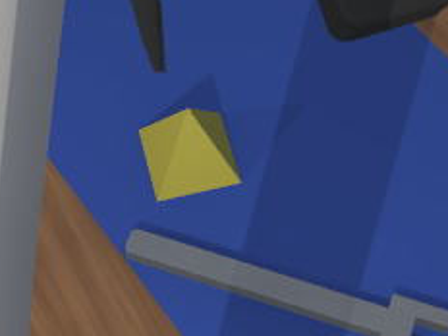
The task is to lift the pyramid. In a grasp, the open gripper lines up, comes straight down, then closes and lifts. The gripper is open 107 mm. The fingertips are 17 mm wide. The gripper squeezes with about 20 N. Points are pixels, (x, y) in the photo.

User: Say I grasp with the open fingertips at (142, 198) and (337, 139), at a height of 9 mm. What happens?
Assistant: It slips out as the fingers close.
